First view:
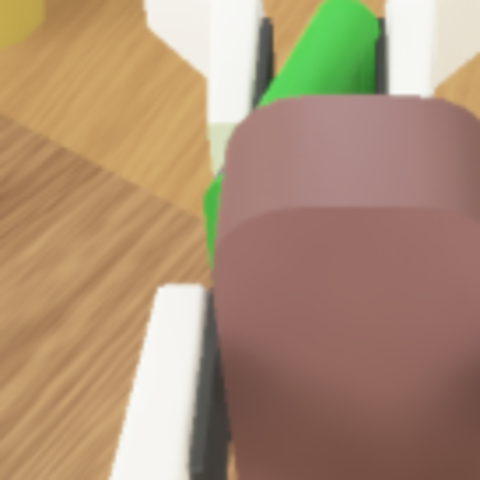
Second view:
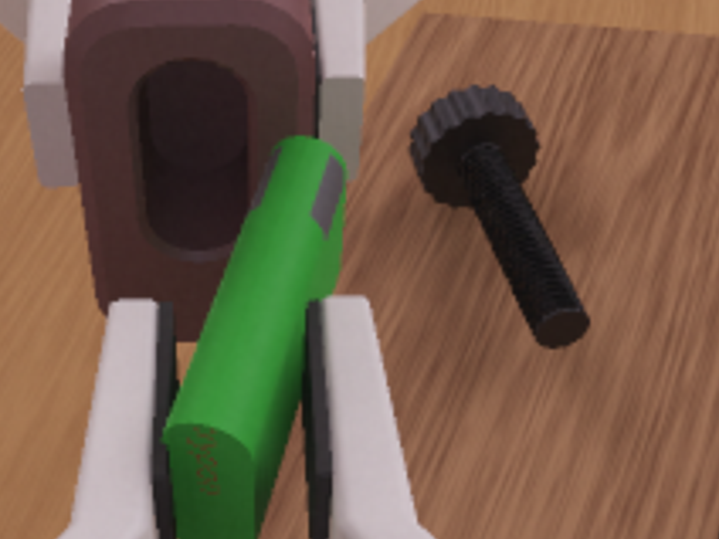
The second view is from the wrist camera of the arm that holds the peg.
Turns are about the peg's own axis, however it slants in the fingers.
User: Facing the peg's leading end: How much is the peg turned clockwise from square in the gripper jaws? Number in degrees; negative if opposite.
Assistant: 0

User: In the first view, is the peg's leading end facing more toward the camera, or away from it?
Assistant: Toward

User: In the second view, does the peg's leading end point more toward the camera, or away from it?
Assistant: Away
